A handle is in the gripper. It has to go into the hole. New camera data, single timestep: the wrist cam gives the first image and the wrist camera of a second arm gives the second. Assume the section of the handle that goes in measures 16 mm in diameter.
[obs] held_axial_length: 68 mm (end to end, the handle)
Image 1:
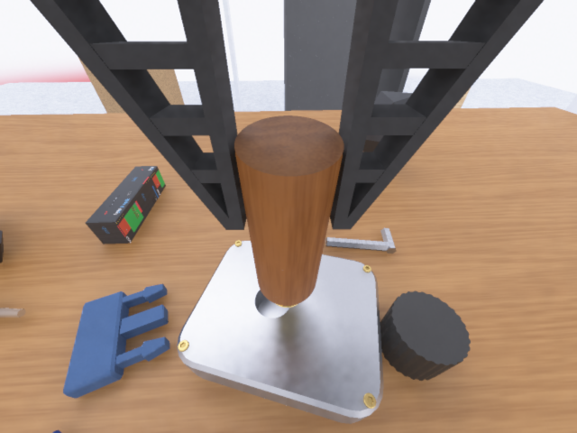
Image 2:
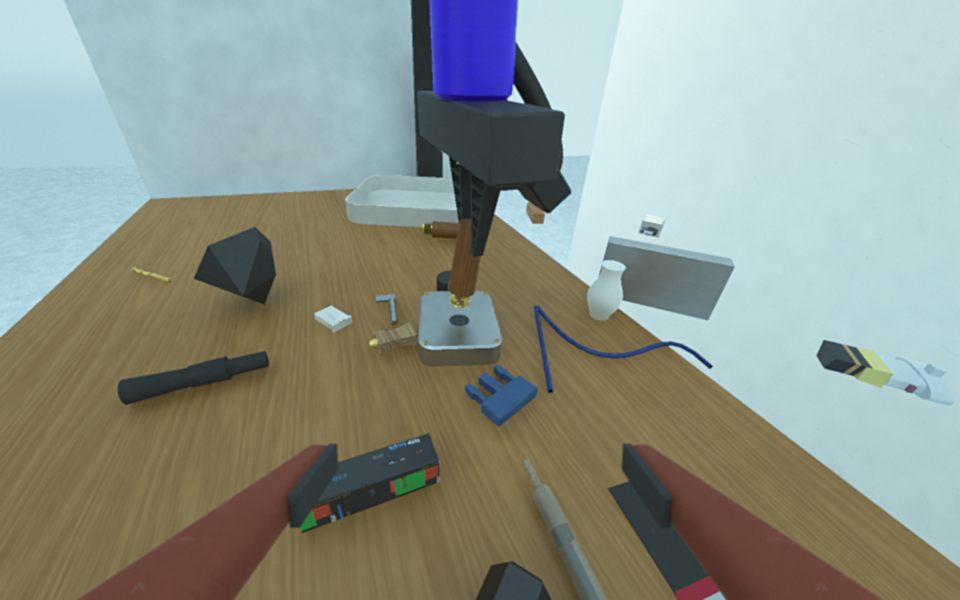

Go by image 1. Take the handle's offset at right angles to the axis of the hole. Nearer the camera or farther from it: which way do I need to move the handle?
Farther from it.
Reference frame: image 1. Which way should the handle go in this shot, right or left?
It should go left.
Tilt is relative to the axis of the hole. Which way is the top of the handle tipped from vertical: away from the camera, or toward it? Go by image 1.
toward
